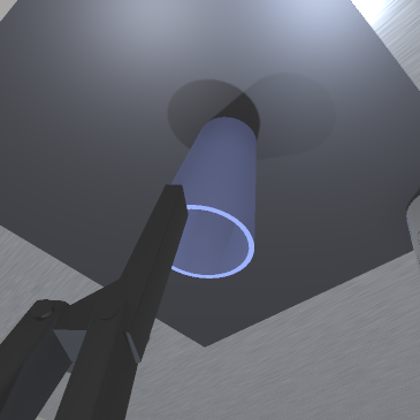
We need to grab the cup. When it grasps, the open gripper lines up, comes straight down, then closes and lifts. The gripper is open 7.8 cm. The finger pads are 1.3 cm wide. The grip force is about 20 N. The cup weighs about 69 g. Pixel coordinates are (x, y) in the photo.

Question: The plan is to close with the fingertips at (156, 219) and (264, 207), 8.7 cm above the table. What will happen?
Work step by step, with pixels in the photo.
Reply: Way in: clear.
The fingers overlap it by 2.8 cm from their tips.
Width at the pads: 6.8 cm
Once gripped, the pads press on it head-on.
Weight: about 69 g
Center of mass: (216, 184), 0.1 cm horizontally from the middle of where it's gripped
The pads can hold that.
Answer: It's held firmly, and lifts cleanly.
